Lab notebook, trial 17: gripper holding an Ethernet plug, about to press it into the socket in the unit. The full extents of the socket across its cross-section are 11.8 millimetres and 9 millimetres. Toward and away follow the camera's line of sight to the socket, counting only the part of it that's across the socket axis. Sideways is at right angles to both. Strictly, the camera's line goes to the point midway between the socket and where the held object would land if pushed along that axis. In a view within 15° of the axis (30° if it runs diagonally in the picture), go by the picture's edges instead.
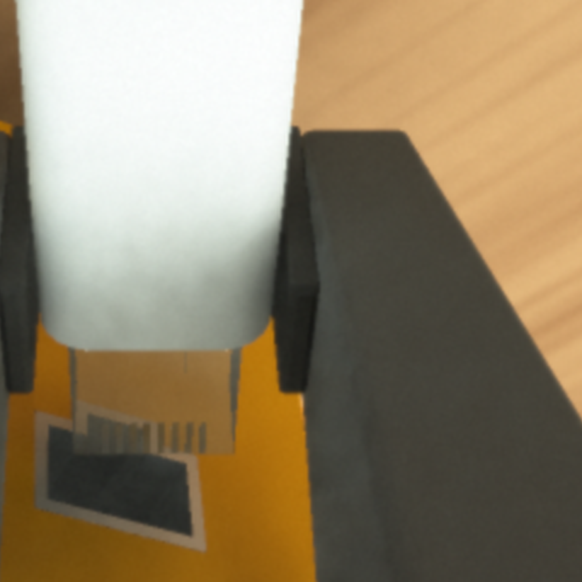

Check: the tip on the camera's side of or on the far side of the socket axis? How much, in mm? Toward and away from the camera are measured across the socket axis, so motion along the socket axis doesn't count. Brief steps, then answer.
Tip at (153,419), socket at (119,480)
Gap along the axis ≈ 4.6 mm
Pushed straight in, it lands at (126,455)
Its miss has a component of 23.6 px away from the camera
Scale that way ≈ 9.42 px/mm
Offset = 23.6 / 9.42 = 2.5 mm
Final answer: Far side, 2.5 mm
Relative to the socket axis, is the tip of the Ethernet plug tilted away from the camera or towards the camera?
Away
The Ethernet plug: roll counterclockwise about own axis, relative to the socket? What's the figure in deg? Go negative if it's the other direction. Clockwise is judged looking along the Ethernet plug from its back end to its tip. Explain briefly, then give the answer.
Across its tip, its midline runs from (75,419) to (231,419)
Matched to the socket, that would run from (75,421) to (230,417)
So it's rolled about 2° clockwise
Final answer: -2
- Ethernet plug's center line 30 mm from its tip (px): (156,121)
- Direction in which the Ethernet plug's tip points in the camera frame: [0.00, 0.74, 0.67]
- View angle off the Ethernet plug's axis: 36°
